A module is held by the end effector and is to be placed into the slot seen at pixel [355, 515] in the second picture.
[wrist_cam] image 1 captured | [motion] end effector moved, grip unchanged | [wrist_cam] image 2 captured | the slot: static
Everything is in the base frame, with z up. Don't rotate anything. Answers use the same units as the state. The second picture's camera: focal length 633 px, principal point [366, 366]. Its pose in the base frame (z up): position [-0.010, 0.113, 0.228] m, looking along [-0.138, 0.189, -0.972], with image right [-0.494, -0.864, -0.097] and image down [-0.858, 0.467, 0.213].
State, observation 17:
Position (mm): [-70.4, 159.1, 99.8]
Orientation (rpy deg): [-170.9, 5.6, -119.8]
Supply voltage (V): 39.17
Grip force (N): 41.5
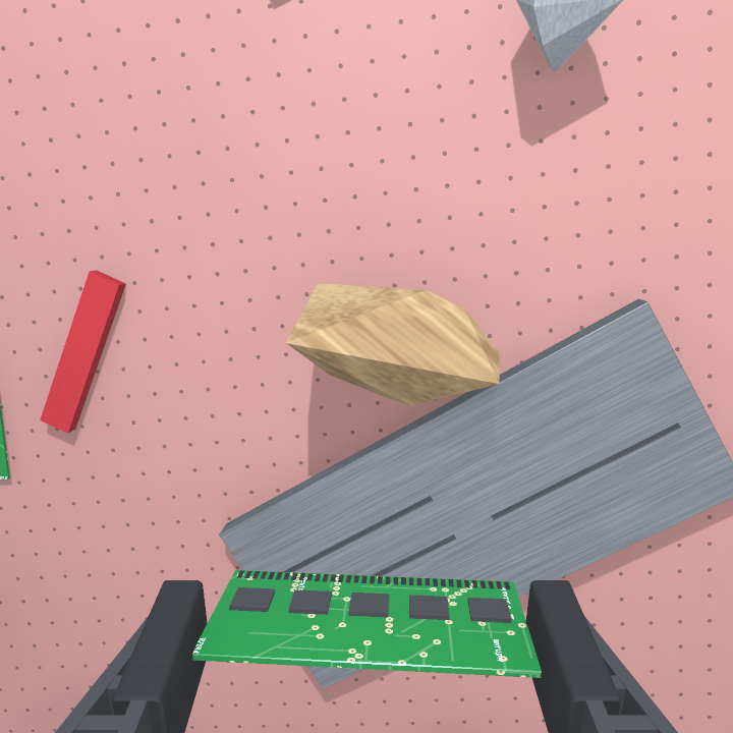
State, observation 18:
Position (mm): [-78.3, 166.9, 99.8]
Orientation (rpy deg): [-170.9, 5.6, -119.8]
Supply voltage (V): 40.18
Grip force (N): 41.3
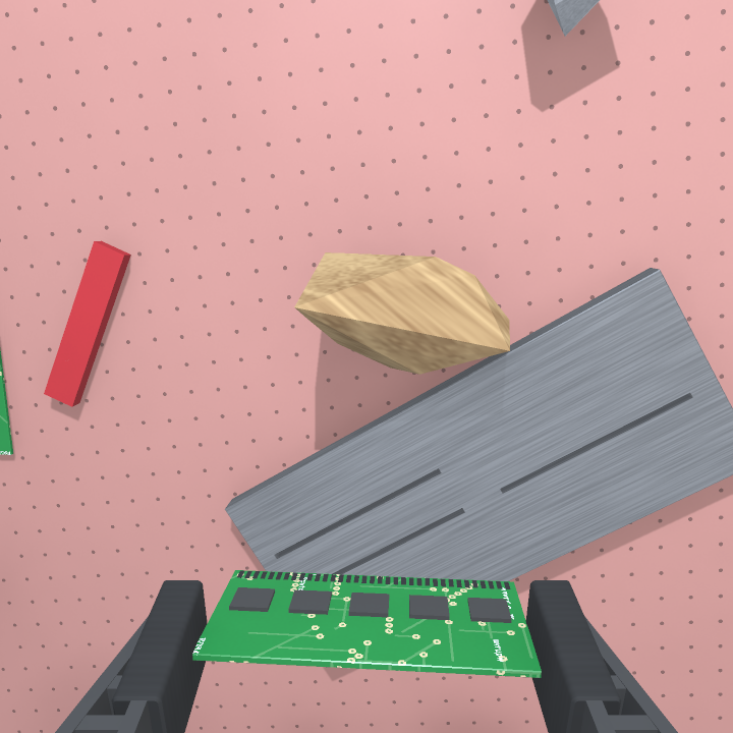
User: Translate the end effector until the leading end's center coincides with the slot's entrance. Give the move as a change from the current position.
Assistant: [-7.9, 19.1, -70.1]
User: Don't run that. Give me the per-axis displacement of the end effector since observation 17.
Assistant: [-7.9, 7.8, 0.0]
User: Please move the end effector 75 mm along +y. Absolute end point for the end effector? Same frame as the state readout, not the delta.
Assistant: [-78.3, 241.9, 99.8]
